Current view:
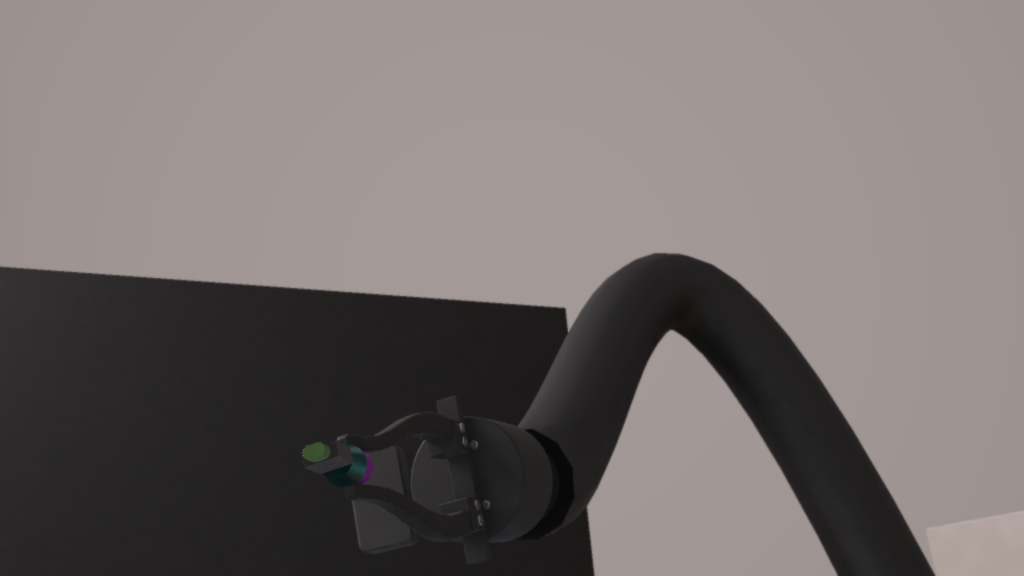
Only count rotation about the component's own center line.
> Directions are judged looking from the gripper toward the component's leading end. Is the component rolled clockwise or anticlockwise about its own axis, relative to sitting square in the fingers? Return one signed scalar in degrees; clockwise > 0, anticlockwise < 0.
5.5
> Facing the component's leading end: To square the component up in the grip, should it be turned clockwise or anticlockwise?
Clockwise
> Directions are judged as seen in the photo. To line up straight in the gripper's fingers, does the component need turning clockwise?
Yes
